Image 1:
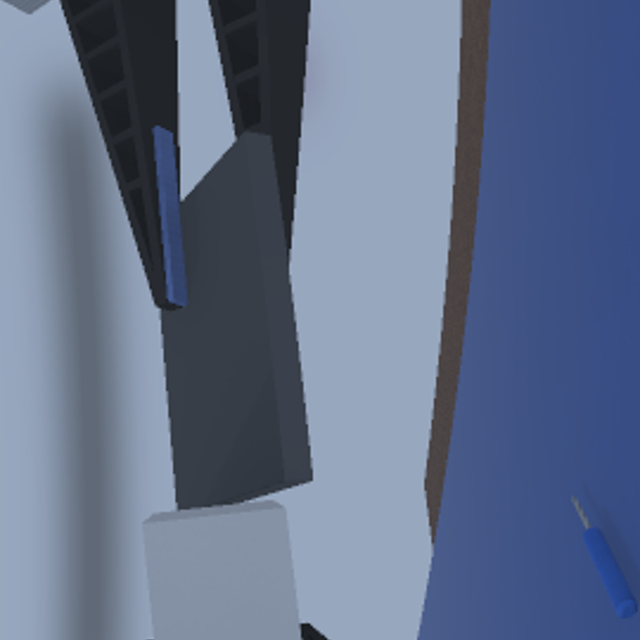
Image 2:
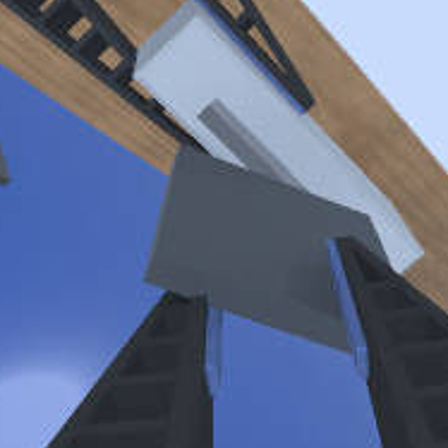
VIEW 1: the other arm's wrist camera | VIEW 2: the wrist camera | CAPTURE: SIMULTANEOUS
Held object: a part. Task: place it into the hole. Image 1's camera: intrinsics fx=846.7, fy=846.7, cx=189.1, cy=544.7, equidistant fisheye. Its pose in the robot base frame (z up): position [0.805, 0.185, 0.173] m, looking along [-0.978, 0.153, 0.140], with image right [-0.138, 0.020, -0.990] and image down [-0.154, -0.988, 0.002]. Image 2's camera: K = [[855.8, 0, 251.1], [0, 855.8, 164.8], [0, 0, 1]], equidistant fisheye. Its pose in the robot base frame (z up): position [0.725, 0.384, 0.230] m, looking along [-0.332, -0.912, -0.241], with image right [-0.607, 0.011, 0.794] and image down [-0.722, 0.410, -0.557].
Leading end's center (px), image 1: [237, 501]
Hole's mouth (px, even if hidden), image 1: [231, 541]
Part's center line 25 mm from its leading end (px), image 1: [224, 366]
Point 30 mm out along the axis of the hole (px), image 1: [213, 382]
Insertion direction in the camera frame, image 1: [0.11, 0.99, -0.14]
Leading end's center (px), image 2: [271, 190]
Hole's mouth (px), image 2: [276, 177]
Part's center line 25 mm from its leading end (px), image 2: [277, 230]
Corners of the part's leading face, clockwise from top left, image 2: [180, 143], [369, 215], [359, 235], [171, 165]
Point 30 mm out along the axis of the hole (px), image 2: [294, 228]
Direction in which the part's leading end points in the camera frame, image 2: [-0.02, -0.28, 0.96]
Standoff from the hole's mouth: 7.1 mm
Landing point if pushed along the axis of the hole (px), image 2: [268, 179]
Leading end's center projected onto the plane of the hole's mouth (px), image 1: [241, 539]

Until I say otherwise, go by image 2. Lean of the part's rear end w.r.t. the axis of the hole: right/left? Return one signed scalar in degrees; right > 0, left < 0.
-3

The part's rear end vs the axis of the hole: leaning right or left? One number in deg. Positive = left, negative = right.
3

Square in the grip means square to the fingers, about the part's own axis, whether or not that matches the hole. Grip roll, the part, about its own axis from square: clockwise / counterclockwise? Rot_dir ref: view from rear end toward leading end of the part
Clockwise

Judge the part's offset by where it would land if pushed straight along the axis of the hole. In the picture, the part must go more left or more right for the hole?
More right

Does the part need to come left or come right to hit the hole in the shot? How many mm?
Right, 1.9 mm

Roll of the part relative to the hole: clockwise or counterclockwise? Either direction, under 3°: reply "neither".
Counterclockwise

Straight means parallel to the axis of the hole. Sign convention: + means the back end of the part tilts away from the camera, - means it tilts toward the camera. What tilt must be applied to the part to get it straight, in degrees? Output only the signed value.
+3

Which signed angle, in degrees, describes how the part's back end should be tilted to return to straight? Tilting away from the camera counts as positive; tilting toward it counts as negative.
+3°

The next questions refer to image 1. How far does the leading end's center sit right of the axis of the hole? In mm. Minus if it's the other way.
1.8
